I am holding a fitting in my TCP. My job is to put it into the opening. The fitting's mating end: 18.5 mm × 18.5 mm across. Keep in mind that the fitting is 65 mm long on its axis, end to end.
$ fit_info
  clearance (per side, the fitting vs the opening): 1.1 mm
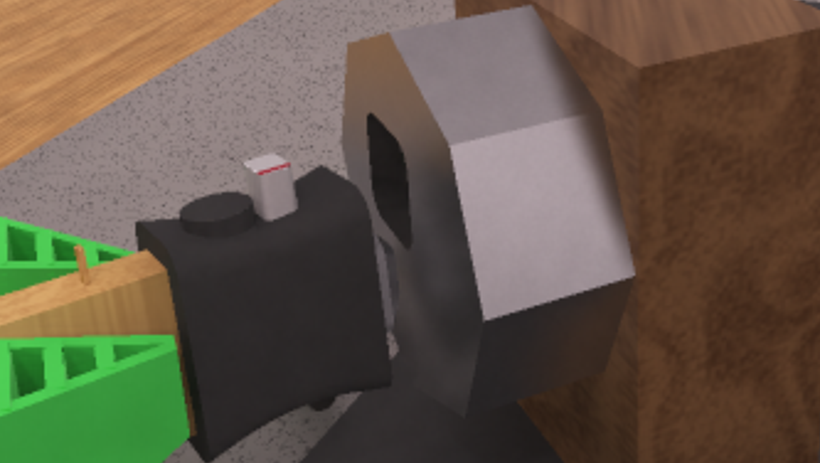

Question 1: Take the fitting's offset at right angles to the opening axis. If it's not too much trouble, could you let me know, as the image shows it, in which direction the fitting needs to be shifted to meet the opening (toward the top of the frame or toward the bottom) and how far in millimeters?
Toward the top of the frame, 14.0 mm
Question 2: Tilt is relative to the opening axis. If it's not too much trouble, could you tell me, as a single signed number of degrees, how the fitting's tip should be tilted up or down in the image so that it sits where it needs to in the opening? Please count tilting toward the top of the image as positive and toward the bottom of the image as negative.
-4.3°
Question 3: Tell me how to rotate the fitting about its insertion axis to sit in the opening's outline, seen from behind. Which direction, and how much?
Clockwise, 6.4 degrees
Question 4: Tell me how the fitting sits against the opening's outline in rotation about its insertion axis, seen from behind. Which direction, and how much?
Counterclockwise, 6.4 degrees
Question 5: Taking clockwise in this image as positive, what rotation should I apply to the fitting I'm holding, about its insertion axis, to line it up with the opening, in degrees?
+6.4°
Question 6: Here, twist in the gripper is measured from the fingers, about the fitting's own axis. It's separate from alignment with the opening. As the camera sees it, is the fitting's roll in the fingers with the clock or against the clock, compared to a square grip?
against the clock
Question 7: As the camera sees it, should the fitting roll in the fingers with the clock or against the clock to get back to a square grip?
with the clock
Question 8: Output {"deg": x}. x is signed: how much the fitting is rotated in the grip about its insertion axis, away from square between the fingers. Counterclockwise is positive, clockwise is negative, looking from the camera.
{"deg": 6.4}
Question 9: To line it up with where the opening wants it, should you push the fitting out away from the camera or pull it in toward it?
Pull in
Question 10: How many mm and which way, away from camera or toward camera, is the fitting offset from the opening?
7.9 mm away from the camera.
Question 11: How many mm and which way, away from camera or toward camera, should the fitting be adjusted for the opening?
7.9 mm toward the camera.
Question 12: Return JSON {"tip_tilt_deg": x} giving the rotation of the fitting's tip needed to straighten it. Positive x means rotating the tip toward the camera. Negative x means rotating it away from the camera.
{"tip_tilt_deg": 7.4}
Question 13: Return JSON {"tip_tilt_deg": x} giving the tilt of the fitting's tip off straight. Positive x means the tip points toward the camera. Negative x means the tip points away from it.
{"tip_tilt_deg": -7.4}
